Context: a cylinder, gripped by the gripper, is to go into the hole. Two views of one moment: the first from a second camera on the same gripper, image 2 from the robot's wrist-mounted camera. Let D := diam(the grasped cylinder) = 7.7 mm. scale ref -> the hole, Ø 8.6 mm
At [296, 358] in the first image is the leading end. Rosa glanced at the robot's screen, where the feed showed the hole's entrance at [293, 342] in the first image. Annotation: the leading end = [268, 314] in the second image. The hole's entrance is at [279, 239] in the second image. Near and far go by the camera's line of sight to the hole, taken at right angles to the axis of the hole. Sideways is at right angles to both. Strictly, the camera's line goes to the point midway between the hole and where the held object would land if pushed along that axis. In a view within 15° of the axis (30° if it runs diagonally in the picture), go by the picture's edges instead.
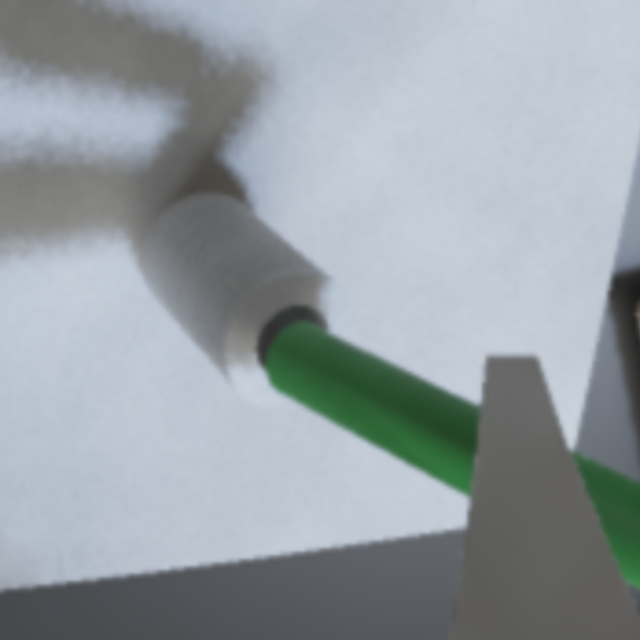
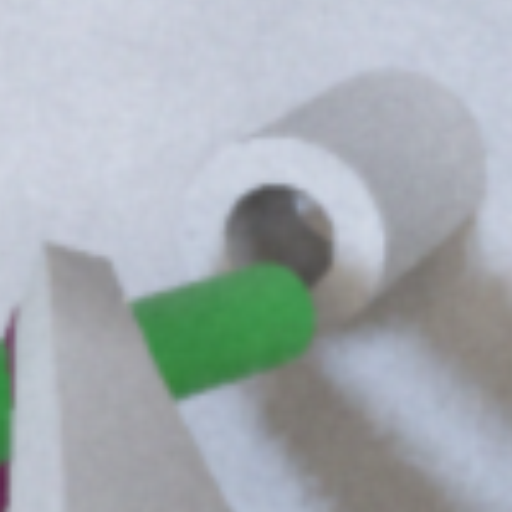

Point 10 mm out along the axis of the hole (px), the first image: [335, 382]
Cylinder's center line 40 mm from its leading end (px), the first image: [603, 516]
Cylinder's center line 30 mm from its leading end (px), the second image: [7, 397]
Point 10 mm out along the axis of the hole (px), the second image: [230, 274]
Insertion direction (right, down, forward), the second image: [0.56, -0.29, 0.78]
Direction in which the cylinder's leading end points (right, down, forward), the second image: [0.73, -0.19, 0.66]
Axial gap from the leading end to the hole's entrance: 7.6 mm
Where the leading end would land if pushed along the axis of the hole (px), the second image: [304, 286]
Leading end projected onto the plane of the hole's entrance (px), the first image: [265, 328]
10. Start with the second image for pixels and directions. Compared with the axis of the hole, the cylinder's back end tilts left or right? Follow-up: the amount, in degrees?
Left, 13°
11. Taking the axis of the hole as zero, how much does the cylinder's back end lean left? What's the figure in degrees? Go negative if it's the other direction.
+13
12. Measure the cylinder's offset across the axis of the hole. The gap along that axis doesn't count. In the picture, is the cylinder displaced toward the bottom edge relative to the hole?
Yes
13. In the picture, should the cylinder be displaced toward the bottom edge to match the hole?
No
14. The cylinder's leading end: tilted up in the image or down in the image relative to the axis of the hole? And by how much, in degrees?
Down, 3°
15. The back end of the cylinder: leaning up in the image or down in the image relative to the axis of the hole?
Up
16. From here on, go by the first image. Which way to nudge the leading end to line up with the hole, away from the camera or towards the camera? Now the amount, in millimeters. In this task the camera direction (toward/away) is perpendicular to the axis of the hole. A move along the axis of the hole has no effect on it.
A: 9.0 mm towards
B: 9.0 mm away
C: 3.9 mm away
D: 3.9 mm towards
C
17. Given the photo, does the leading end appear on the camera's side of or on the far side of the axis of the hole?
Camera's side
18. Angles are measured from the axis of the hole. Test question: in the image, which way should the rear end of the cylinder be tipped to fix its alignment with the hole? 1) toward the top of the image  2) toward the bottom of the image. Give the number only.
2
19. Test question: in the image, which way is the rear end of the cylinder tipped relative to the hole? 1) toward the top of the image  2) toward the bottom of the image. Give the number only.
1
